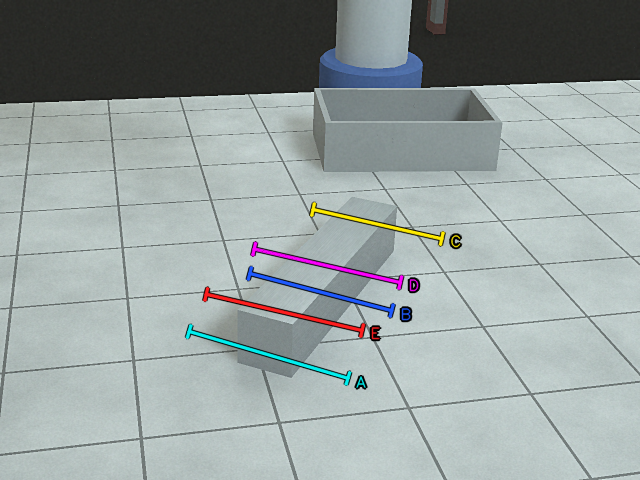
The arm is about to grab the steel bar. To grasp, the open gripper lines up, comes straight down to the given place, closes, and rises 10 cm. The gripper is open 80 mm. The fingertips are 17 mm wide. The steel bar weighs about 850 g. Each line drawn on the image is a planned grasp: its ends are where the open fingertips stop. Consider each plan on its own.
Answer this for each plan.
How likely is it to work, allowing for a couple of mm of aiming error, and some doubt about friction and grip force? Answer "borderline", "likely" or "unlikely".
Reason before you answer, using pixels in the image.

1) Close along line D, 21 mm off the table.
Open fingertips: (254, 249) and (400, 282)
Way in: clear.
The fingers overlap it by 7 mm from their tips.
Width at the pads: 27 mm
Once gripped, the pads press on it head-on.
Weight: about 850 g
Center of mass: (325, 276), 1 mm horizontally from the middle of where it's gripped
The pads can hold that.
Answer: likely

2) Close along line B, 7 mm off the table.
Open fingertips: (249, 273) and (391, 310)
Way in: clear.
The fingers overlap it by 22 mm from their tips.
Width at the pads: 26 mm
Once gripped, the pads press on it head-on.
Weight: about 850 g
Center of mass: (325, 276), 3 mm horizontally from the middle of where it's gripped
The pads can hold that.
Answer: likely
